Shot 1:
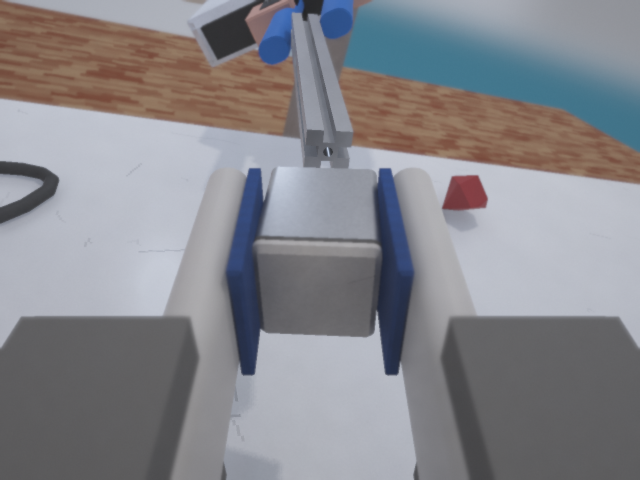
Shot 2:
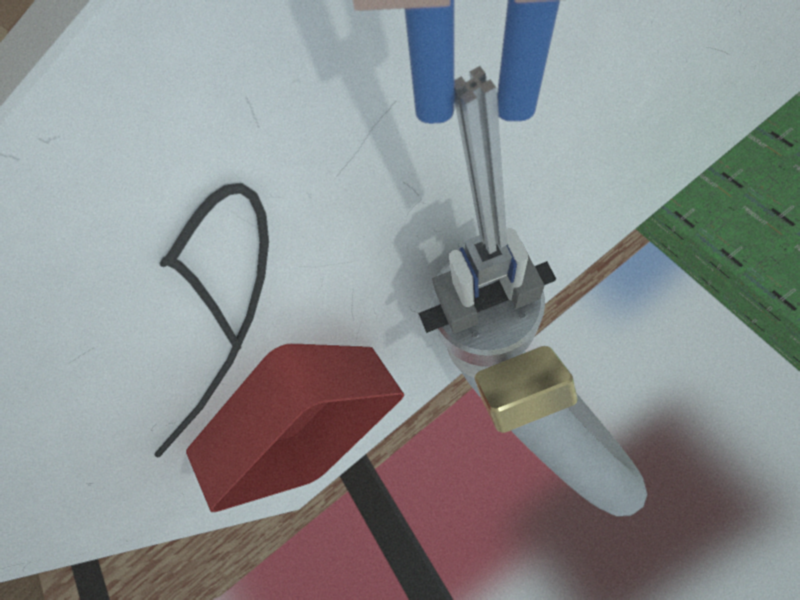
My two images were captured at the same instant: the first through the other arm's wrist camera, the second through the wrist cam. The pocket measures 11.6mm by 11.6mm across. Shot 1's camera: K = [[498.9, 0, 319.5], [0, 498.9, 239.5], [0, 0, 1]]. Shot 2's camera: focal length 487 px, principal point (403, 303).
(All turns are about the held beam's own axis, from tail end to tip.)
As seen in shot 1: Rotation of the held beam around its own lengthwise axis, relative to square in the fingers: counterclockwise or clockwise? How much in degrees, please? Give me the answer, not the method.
Clockwise, 28°
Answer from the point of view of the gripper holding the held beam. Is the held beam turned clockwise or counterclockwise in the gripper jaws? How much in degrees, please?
Counterclockwise, 28°
